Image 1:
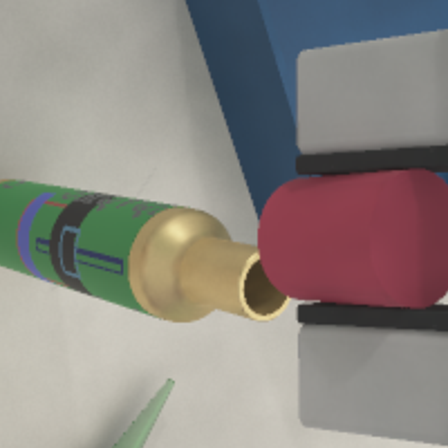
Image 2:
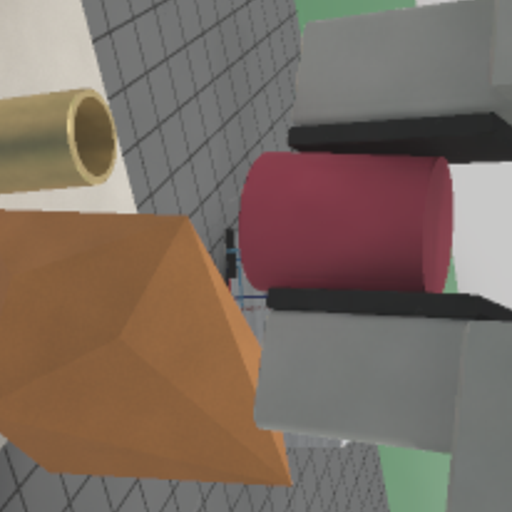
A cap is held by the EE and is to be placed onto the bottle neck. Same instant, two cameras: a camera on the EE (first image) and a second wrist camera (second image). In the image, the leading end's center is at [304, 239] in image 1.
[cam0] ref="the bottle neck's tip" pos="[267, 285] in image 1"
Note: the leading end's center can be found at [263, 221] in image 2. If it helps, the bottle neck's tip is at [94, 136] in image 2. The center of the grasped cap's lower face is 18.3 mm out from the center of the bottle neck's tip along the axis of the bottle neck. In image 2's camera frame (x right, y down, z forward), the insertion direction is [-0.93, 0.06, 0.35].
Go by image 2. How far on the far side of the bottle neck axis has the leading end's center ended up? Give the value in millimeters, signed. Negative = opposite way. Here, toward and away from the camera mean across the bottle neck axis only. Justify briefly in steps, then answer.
Image 2: leading end at [263, 221], bottle neck at [94, 136]
Image 1: leading end at [304, 239], bottle neck at [267, 285]
Let g be the gap along the axis, d the offset away from image 2's camera, and s the offset downward in image 2
s ≈ 12.0 mm
In image 2 it looks 18.7 mm out along the axis: 0.88 g + 0.48 d - 0.03 s = 18.7
In image 1 it looks 3.4 mm out along the axis: 0.65 g - 0.66 d - 0.38 s = 3.4
Solving: g = 18.4 mm, d = 6.0 mm
Answer: +6.0
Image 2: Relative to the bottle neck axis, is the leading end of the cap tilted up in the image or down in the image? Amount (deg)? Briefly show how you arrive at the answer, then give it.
Leading end at [263, 221]
20 mm back along its center line: [428, 230]
If it were straight, that would be at [429, 209]
The difference has a component of 21.4 px down in the image
At about 8.83 px/mm, that's 21.4 / 8.83 = 2.4 mm
Its rear end leans asin(2.4 / 20) = 7° that way, so its leading end points up in the image
Answer: Up, 7°
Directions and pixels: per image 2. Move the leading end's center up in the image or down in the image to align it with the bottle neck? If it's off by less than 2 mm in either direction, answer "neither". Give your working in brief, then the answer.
Leading end at [263, 221], bottle neck at [94, 136]
Gap along the axis ≈ 18.3 mm
Pushed straight on, it lands at [127, 231]
Its miss has a component of 97.6 px down in the image
Scale that way ≈ 8.15 px/mm
Offset = 97.6 / 8.15 = 12.0 mm
Answer: Up
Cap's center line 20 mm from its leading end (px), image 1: [412, 238]
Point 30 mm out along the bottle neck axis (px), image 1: [407, 319]
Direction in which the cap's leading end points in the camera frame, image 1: [-0.63, -0.01, 0.78]
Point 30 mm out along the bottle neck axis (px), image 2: [334, 109]
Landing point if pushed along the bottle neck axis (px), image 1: [224, 225]
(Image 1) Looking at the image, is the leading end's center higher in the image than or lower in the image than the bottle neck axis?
Higher
